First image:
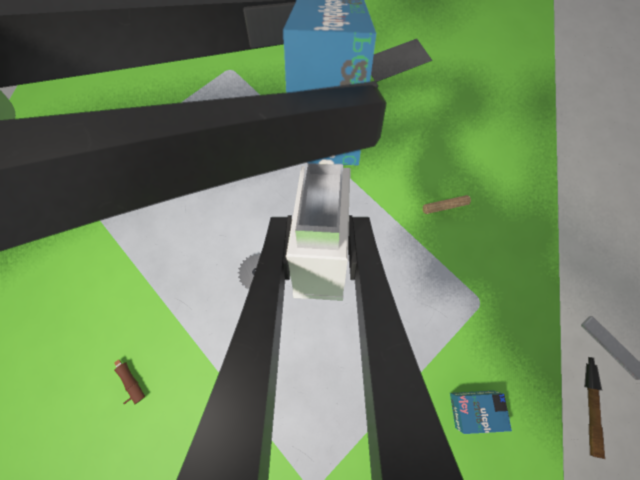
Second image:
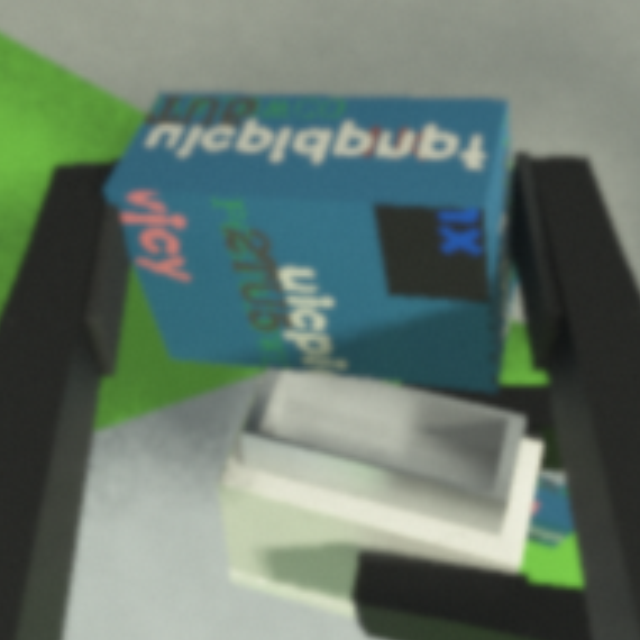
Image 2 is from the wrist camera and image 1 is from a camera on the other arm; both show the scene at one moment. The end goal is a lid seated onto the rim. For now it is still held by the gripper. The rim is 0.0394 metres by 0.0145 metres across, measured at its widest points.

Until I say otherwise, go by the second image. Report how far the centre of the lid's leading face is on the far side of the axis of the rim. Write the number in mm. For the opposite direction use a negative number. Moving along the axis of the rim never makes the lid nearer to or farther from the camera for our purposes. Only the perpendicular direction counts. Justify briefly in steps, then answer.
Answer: The second image: leading end at [343, 322], rim at [383, 424]
The first image: leading end at [325, 127], rim at [321, 188]
Let g be the gap along the axis, d the offset away from the second image's camera, and s the offset to the right in the second image
s ≈ -6.2 mm
In the second image it looks 13.1 mm out along the axis: 0.54 g + 0.84 d + 0.03 s = 13.1
In the first image it looks 1.5 mm across the axis (right is positive): 0.99 d + 0.15 s = 1.5
Solving: g = 20.8 mm, d = 2.5 mm
Final answer: 2.5
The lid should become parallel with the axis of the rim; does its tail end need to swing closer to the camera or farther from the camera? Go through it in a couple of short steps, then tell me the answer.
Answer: Leading end at [343, 322]
30 mm back along its center line: [305, 148]
If it were straight, that would be at [345, 158]
The difference has a component of 11.2 px farther from the camera
At about 6.01 px/mm, that's 11.2 / 6.01 = 1.9 mm
Its tail end leans asin(1.9 / 30) = 4° that way, so its leading end points closer to the camera
Final answer: Closer
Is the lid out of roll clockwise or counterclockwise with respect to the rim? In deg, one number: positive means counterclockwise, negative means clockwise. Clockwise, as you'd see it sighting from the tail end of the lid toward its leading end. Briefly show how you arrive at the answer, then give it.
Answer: Across its leading end, its midline runs from [194, 308] to [507, 336]
Matched to the rim, that would run from [196, 303] to [506, 342]
So it's rolled about 3° counterclockwise
Final answer: 3
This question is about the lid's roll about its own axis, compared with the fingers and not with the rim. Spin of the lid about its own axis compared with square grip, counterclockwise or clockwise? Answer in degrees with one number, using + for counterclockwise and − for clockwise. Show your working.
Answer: Across its leading end, its midline runs from [194, 308] to [507, 336]
Square in the fingers, that would run from [185, 339] to [507, 303]
So it's rolled about 15° clockwise
Final answer: -15
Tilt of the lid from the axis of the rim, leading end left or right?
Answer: Right
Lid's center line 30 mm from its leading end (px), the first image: [330, 12]
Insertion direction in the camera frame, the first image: [0.01, 0.57, 0.82]
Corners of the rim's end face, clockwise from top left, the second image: [272, 355], [526, 416], [509, 502], [240, 432]
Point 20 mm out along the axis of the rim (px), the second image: [389, 342]
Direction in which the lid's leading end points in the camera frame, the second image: [0.17, 0.72, 0.67]
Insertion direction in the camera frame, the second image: [0.02, 0.68, 0.74]
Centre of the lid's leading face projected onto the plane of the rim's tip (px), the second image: [342, 408]
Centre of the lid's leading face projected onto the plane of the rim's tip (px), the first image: [325, 175]
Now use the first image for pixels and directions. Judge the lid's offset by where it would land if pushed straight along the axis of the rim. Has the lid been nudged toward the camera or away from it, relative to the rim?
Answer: Away from it
